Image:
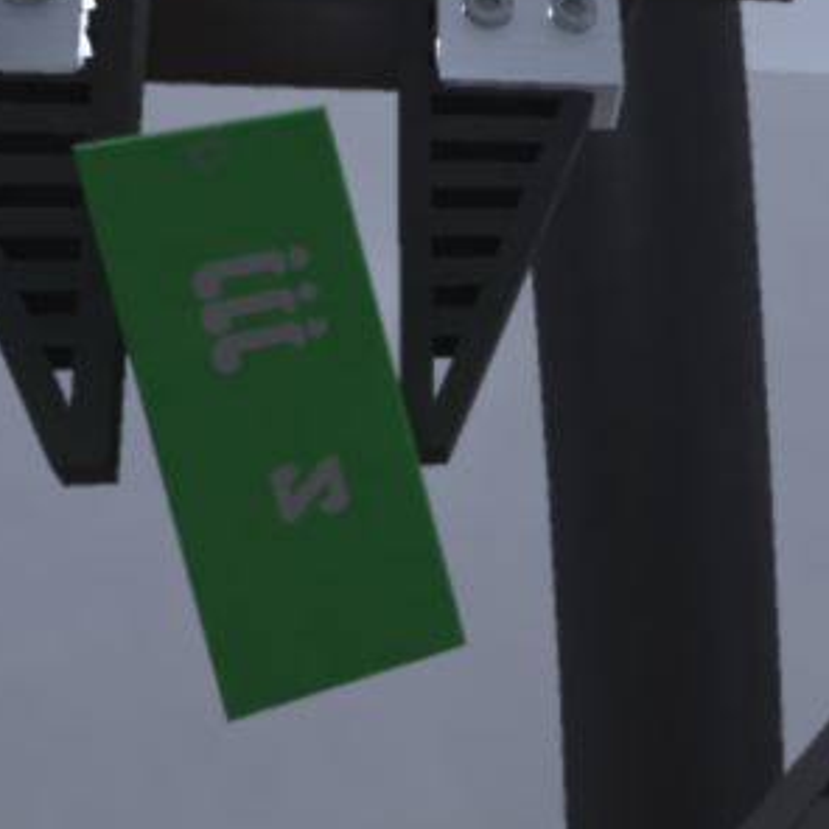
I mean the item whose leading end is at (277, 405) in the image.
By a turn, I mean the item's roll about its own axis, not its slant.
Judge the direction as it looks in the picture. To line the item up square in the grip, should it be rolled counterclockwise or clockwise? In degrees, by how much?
12.8° clockwise
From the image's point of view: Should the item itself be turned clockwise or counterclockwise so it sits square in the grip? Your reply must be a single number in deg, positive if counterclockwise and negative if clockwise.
-12.8
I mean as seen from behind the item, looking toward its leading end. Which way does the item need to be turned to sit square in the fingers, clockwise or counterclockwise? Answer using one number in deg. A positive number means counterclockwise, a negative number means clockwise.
12.8
